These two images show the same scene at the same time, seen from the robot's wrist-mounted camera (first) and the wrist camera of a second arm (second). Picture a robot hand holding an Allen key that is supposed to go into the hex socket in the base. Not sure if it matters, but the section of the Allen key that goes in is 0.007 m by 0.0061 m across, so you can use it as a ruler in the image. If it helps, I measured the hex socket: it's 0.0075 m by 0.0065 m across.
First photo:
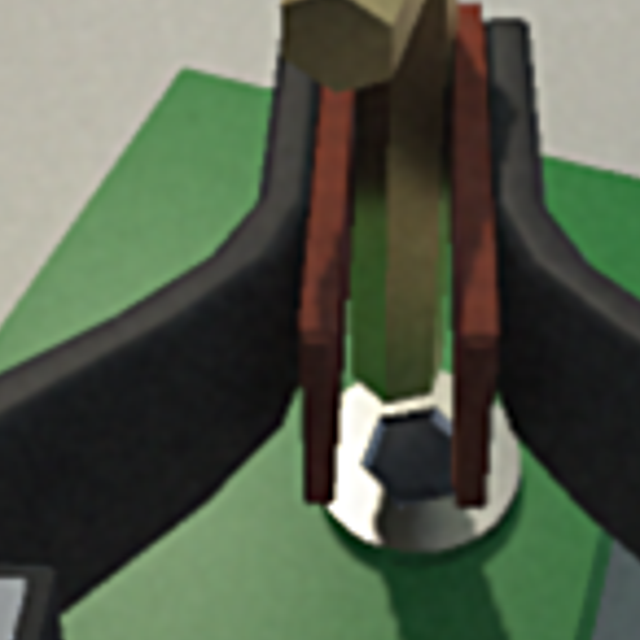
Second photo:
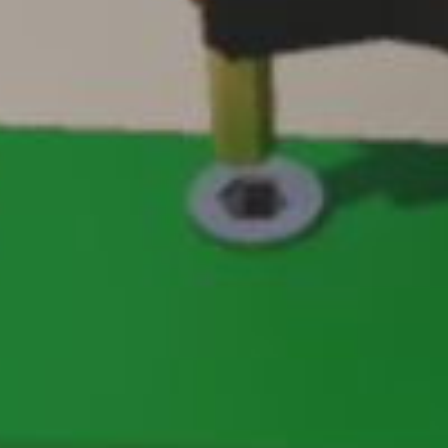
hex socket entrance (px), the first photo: (417, 454)
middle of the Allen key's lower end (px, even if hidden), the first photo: (397, 370)
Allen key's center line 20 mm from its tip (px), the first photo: (401, 165)
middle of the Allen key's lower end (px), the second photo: (245, 153)
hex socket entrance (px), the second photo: (255, 197)
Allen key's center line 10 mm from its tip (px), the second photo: (240, 77)
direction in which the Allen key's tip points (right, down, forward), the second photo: [0.01, 0.75, 0.66]
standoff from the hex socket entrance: 7.7 mm
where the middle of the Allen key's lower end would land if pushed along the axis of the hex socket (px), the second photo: (248, 207)
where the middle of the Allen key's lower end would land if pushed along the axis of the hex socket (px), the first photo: (395, 440)
